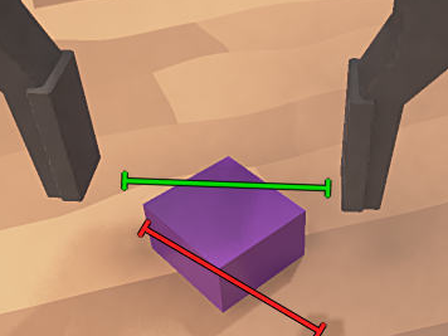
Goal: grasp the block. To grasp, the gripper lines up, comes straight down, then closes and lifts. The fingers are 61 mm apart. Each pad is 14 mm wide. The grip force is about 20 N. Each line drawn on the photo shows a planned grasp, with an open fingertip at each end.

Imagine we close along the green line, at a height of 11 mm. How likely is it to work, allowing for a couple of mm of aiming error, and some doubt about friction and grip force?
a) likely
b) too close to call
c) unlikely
c
